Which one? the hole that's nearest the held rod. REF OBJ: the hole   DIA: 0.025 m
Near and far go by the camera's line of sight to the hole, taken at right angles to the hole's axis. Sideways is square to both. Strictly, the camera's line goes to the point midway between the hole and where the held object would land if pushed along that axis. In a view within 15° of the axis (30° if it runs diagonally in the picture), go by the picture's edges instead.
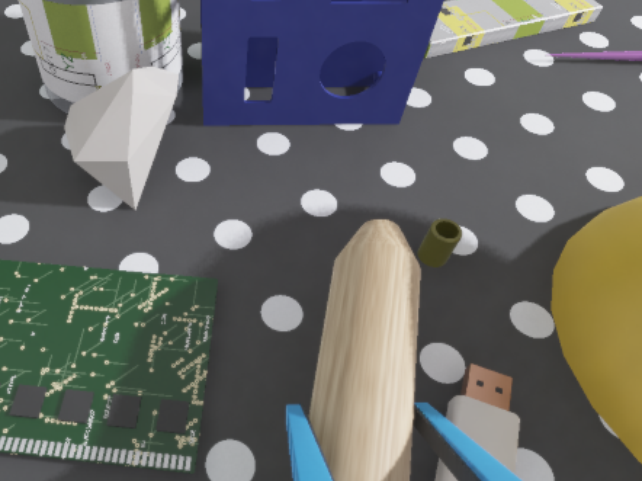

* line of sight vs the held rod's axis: 49 degrees
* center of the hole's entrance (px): (352, 71)
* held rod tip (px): (380, 232)
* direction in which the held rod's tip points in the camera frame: [0.25, -0.80, 0.54]
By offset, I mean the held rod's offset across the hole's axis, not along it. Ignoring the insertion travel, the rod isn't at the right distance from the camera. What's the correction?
Move it farther from the camera.
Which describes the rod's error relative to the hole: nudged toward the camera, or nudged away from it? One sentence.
It's nudged toward the camera.
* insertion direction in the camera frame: [-0.02, -0.82, 0.57]
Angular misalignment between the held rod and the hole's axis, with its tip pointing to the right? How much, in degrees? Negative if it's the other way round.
14
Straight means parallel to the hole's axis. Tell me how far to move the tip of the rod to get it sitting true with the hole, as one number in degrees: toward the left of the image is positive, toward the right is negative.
14°
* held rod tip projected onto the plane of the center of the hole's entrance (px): (337, 64)
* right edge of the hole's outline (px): (385, 59)
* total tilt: 16 degrees
